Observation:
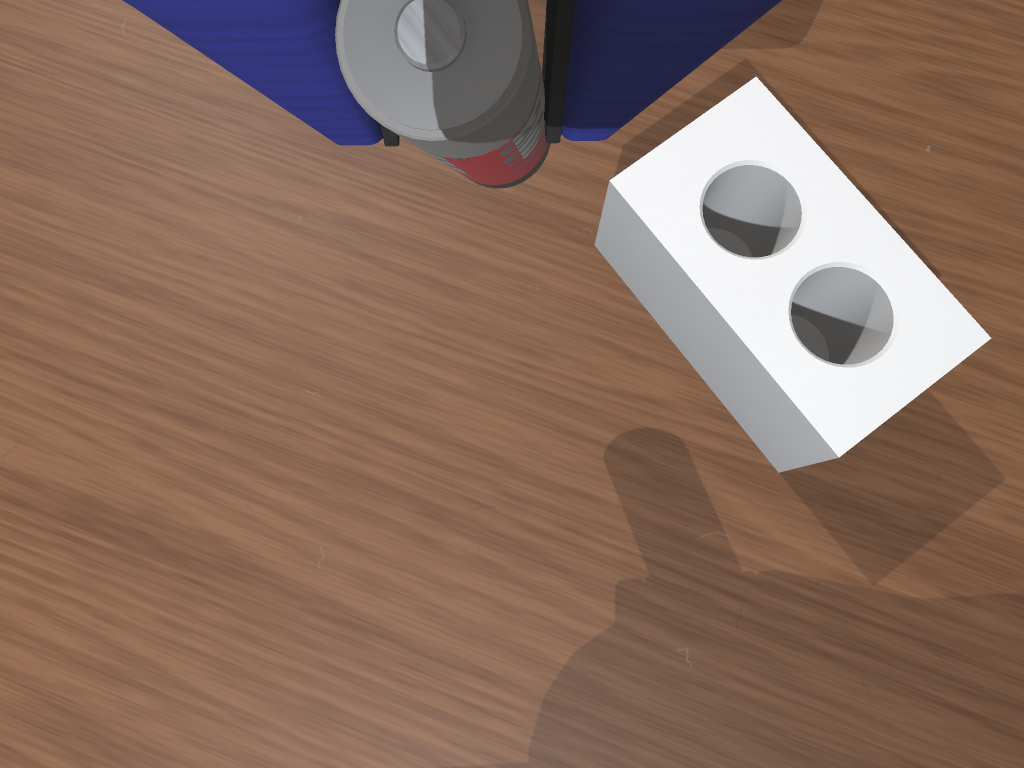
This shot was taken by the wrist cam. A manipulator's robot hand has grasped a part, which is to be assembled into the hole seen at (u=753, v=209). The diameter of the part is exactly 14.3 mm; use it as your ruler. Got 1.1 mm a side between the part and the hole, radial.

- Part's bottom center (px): (498, 134)
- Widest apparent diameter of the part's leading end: 110 px
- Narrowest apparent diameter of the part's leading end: 105 px
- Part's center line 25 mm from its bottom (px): (475, 100)
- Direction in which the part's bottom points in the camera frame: [0.08, -0.18, 0.98]
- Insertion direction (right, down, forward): [0.02, 0.19, 0.98]
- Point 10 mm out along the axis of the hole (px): (771, 182)
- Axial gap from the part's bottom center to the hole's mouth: 26 mm
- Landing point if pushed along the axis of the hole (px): (504, 212)

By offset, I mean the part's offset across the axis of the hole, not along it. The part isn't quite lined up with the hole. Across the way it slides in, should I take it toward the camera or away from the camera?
away

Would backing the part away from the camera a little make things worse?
No

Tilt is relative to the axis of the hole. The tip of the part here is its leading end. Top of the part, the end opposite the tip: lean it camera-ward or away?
Away

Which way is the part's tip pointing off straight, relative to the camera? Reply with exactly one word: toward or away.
away
